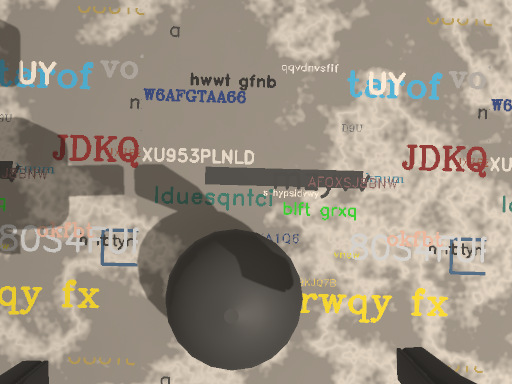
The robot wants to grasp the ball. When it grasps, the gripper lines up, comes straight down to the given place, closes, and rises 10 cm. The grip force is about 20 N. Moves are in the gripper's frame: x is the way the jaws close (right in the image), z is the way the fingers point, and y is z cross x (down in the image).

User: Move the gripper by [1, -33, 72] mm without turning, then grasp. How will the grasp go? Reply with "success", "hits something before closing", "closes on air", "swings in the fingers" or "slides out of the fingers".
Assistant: slides out of the fingers

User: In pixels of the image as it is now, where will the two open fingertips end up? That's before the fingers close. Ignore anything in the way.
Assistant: [119, 242] and [346, 235]

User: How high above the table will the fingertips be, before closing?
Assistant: 46 mm
